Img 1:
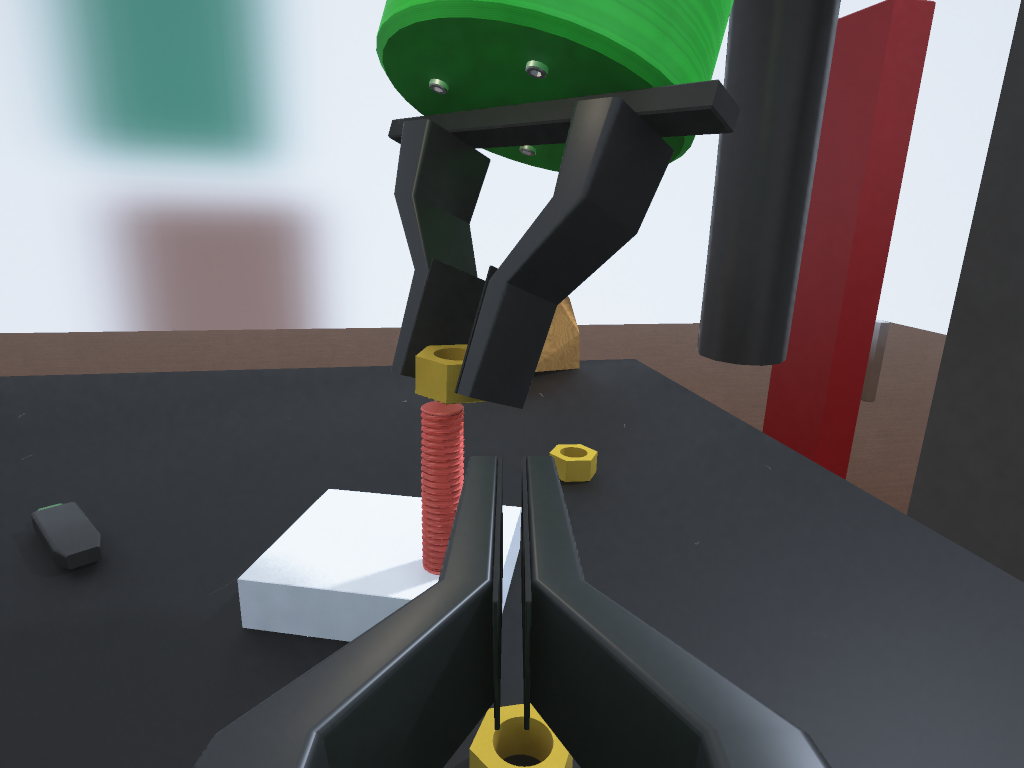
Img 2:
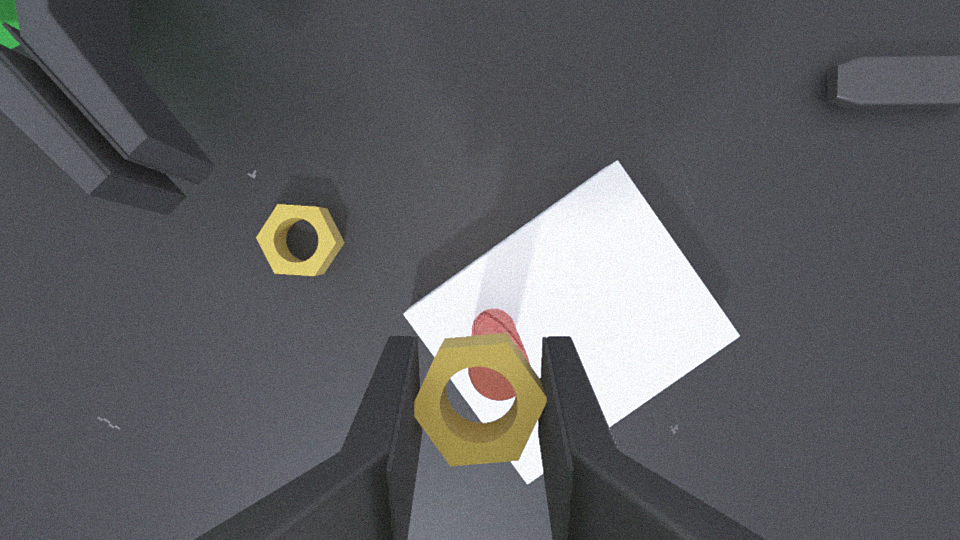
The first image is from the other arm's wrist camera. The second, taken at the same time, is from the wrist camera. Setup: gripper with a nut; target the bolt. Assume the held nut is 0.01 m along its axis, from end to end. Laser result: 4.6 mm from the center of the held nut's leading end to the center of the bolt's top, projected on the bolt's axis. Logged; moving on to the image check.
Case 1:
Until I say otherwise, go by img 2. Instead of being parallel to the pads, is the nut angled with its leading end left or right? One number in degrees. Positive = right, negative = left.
2
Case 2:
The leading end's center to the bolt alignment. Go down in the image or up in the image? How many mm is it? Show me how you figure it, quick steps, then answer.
Leading end at (481, 388), bolt at (499, 371)
Gap along the axis ≈ 4.6 mm
Pushed straight on, it lands at (481, 381)
Its miss has a component of 10.6 px down in the image
Scale that way ≈ 5.3 px/mm
Offset = 10.6 / 5.3 = 2.0 mm
=> Up, 2.0 mm
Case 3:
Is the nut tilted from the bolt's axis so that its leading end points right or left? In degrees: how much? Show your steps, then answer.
Leading end at (481, 388)
10 mm back along its center line: (478, 404)
If it were straight, that would be at (481, 404)
The difference has a component of 2.5 px left
At about 6.22 px/mm, that's 2.5 / 6.22 = 0.4 mm
Its tail end leans asin(0.4 / 10) = 2° that way, so its leading end points right
=> Right, 2 degrees
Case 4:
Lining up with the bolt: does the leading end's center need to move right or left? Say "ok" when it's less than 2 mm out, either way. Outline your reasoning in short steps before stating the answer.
Leading end at (481, 388), bolt at (499, 371)
Gap along the axis ≈ 4.6 mm
Pushed straight on, it lands at (481, 381)
Its miss has a component of 18.5 px left
Scale that way ≈ 5.37 px/mm
Offset = 18.5 / 5.37 = 3.4 mm
=> Right
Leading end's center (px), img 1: (456, 391)
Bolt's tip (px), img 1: (442, 406)
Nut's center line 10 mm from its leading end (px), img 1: (457, 354)
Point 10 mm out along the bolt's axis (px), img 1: (442, 370)
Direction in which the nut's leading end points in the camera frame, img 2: [0.04, -0.06, 1.00]
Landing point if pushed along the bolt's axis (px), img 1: (456, 408)
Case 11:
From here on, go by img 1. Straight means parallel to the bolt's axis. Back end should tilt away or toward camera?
away
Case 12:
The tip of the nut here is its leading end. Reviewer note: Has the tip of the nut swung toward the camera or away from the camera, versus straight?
The tip has swung 2° away from the camera.
